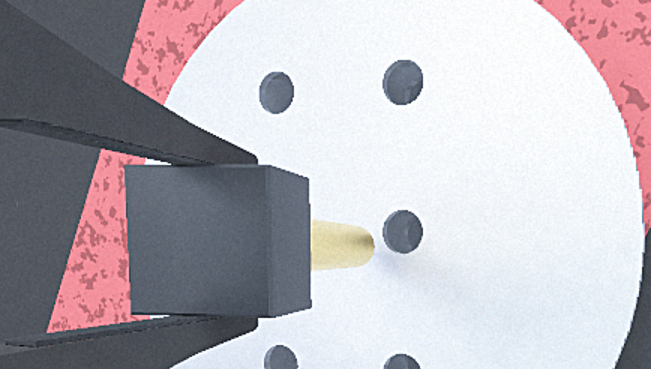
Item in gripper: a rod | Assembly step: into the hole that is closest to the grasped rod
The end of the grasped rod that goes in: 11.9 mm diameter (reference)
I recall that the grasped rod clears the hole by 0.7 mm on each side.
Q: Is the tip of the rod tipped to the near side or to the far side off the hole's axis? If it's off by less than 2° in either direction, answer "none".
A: far side
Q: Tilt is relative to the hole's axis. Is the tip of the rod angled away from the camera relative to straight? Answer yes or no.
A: yes
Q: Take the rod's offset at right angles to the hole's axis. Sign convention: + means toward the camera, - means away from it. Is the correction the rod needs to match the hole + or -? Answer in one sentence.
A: The correction is +.
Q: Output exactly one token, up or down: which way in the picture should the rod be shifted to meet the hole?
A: up
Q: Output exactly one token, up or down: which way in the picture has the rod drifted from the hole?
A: down
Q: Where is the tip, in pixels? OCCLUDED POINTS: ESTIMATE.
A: (356, 246)
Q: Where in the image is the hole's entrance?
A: (402, 231)
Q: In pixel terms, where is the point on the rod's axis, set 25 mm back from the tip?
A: (323, 245)
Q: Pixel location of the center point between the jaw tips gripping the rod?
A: (250, 243)
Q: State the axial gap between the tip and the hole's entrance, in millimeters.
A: 11.8
